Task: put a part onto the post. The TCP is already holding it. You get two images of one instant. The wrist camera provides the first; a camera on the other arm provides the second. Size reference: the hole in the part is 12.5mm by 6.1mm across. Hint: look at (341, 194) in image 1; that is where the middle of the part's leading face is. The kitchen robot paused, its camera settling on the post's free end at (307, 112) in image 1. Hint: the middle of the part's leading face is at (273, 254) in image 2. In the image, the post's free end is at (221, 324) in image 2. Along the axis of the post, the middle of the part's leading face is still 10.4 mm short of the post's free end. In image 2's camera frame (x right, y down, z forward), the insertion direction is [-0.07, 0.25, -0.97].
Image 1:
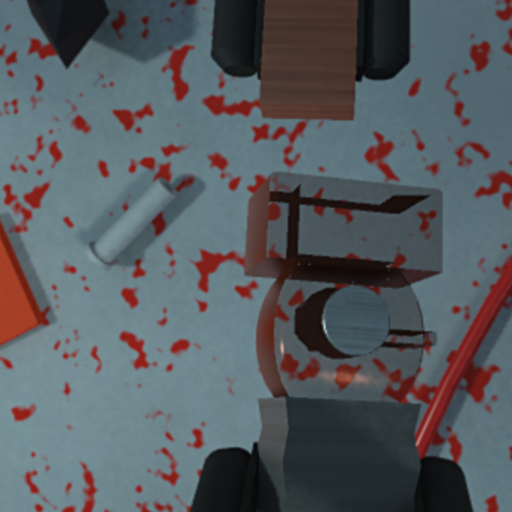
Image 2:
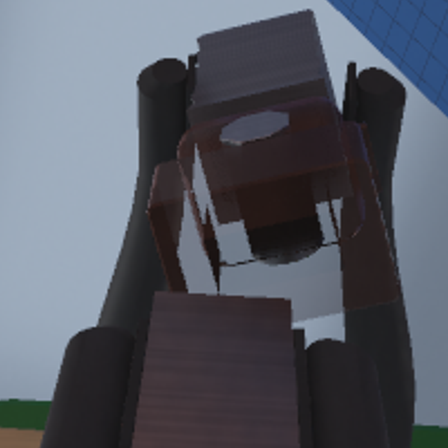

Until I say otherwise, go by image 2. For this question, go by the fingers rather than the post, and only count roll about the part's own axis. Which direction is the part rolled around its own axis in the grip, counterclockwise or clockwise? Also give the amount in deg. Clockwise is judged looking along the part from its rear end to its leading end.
17° clockwise
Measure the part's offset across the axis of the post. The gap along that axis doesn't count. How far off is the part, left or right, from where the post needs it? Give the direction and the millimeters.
4.8 mm right
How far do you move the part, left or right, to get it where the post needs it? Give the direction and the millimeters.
4.8 mm left
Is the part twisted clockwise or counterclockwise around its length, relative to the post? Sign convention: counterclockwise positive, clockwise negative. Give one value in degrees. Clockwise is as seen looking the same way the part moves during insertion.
-17
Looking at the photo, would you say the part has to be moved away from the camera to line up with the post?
Yes
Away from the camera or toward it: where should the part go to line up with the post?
Away from it
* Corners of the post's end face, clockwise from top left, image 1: (259, 103), (354, 105), (353, 120), (262, 118)
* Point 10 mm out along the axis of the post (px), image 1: (304, 186)
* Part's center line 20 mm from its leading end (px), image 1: (337, 351)
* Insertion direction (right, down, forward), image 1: [0.04, -0.97, 0.25]
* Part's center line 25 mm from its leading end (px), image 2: (270, 155)
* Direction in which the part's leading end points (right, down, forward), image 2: [-0.07, 0.25, -0.97]
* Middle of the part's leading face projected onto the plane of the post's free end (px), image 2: (275, 306)
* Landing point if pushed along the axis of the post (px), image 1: (343, 118)
